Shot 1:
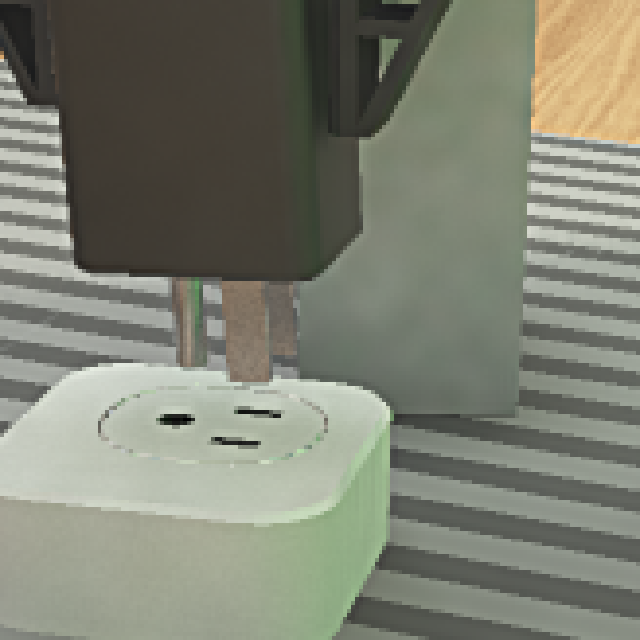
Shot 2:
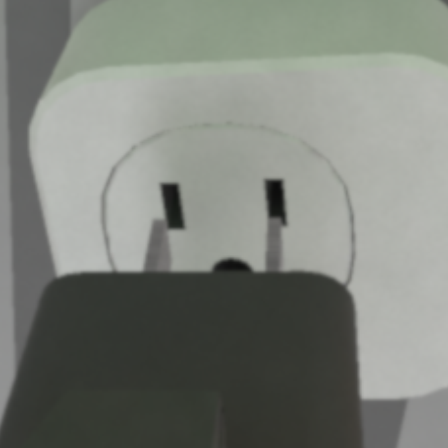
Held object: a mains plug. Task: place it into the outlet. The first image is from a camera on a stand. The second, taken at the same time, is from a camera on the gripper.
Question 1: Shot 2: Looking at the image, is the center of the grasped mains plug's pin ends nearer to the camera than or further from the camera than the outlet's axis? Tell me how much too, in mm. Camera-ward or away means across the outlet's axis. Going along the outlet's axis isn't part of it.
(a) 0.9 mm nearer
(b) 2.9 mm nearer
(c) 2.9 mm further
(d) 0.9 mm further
b
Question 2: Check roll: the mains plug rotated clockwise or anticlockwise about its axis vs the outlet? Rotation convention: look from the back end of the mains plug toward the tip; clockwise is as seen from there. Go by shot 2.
Clockwise
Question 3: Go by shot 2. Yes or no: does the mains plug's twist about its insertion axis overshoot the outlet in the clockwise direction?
Yes
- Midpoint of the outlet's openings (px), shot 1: (213, 423)
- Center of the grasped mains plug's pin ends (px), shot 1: (231, 367)
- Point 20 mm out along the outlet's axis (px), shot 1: (212, 296)
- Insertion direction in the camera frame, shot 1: [-0.06, 0.91, 0.41]
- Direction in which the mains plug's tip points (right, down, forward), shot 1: [0.01, 0.92, 0.40]
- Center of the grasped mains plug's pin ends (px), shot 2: (222, 271)
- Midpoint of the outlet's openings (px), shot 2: (228, 238)
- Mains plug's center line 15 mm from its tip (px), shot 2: (211, 379)
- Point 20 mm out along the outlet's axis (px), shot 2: (213, 359)
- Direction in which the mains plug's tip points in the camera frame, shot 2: [0.06, -0.50, 0.86]
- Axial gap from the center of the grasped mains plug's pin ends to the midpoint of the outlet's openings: 9.4 mm
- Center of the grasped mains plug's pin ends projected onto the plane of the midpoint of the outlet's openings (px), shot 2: (228, 219)
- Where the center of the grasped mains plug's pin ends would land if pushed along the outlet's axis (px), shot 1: (231, 426)
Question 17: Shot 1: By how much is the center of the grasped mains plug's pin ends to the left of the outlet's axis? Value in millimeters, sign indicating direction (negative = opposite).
-2.6
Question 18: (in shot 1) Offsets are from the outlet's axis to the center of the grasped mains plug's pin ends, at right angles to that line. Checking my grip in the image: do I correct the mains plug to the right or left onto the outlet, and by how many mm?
Left, 2.6 mm
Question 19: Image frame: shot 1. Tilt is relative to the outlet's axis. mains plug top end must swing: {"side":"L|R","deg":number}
{"side":"R","deg":4}
